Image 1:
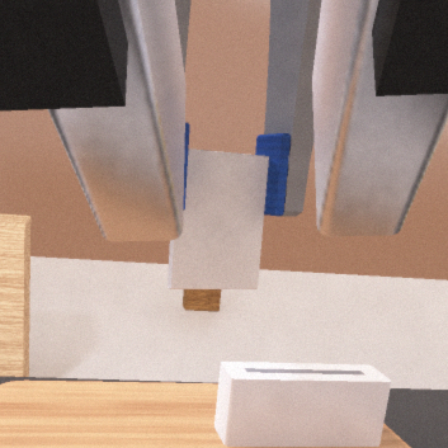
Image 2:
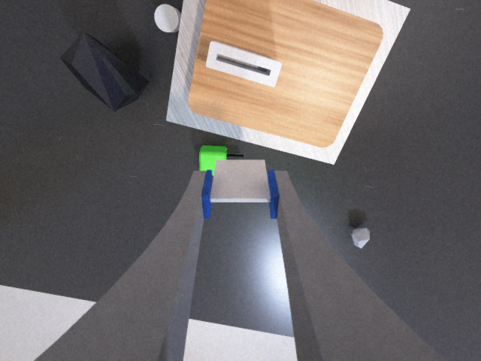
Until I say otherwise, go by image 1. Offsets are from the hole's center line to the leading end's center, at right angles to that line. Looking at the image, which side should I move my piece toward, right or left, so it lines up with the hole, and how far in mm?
Right, 21.9 mm
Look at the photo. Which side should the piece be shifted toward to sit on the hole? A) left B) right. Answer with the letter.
B
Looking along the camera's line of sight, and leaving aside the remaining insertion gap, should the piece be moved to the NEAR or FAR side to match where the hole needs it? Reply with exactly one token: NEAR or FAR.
NEAR
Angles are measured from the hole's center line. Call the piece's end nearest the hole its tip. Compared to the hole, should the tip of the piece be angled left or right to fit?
Left.
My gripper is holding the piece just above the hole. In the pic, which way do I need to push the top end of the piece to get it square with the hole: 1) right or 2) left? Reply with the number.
1
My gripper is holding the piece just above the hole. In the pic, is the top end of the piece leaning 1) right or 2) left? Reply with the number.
2
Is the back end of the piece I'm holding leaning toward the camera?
No.
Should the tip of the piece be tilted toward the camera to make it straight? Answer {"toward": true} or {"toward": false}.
{"toward": false}
